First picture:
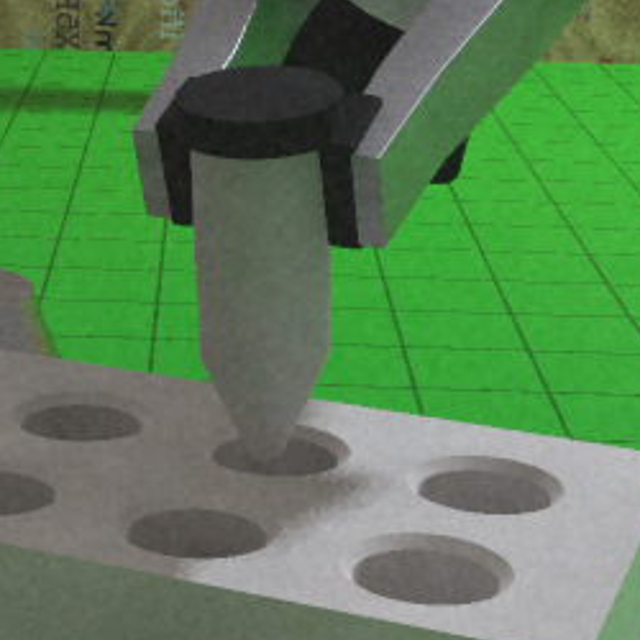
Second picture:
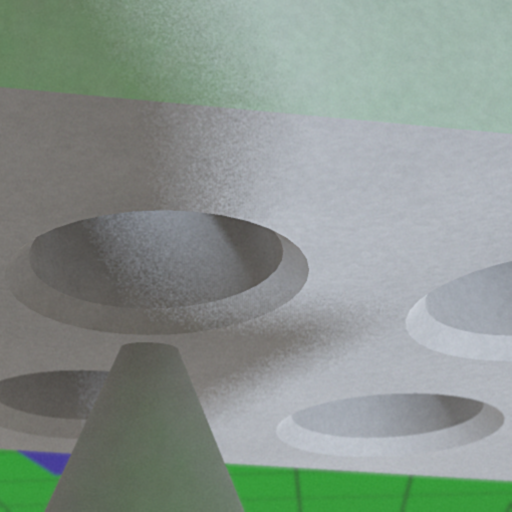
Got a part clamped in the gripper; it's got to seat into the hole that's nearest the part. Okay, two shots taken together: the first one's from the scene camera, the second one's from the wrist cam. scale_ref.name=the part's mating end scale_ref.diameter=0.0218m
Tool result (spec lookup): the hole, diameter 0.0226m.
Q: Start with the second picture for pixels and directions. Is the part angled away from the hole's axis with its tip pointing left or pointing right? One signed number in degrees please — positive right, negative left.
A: +3

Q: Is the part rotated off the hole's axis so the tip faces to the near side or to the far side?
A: Near side

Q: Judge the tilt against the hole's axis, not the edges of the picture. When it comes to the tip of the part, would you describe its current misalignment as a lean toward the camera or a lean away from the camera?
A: Toward

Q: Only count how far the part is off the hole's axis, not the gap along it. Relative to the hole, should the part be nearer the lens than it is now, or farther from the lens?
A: Nearer

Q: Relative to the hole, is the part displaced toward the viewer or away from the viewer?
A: Away from the viewer
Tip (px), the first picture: (266, 453)
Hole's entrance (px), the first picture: (275, 448)
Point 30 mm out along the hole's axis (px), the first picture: (283, 285)
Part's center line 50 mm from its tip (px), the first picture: (260, 180)
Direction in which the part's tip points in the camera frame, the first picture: [0.06, 0.86, 0.50]
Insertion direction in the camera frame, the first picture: [-0.02, 0.92, 0.38]
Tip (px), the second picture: (149, 348)
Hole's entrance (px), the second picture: (154, 280)
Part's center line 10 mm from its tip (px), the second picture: (146, 454)
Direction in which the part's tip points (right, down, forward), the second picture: [0.06, -0.95, 0.32]
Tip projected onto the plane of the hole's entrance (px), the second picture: (148, 322)
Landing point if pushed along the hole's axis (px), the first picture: (265, 468)

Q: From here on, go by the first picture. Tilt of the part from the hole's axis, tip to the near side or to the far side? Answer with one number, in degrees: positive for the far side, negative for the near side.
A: +8

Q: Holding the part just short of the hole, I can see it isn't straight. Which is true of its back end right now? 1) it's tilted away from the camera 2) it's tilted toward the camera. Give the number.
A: 2

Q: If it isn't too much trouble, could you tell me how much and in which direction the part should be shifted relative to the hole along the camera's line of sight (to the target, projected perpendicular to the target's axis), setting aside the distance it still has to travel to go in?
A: 10 mm away from the camera

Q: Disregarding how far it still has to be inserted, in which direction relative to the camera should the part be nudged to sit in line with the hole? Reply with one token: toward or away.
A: away

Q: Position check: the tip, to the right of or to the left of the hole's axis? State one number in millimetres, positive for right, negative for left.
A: -1
